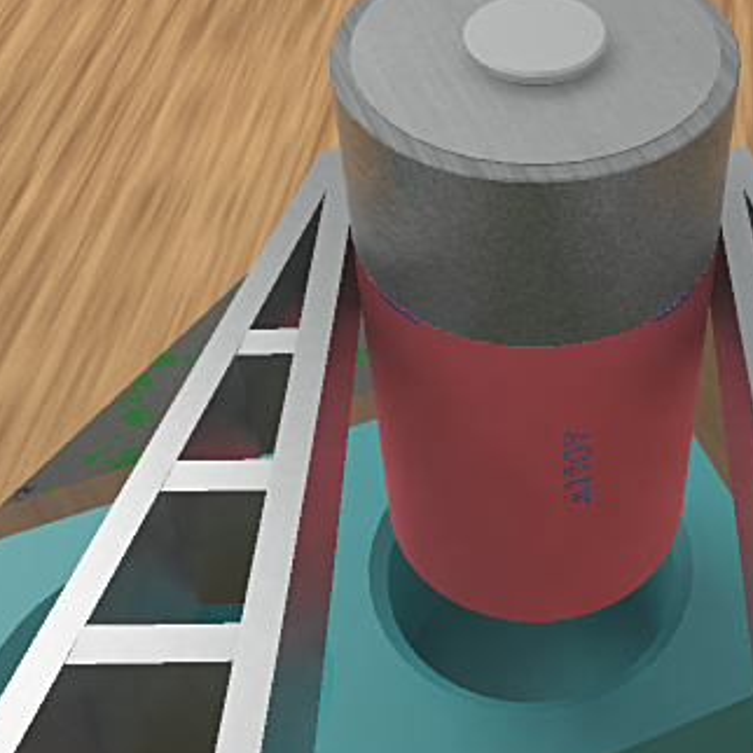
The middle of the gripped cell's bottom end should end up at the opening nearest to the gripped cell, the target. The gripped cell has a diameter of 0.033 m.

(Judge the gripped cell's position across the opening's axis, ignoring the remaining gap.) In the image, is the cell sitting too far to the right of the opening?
Yes
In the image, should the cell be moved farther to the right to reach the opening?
No
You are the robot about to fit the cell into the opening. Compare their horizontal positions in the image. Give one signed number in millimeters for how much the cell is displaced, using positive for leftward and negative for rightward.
-0.6 mm
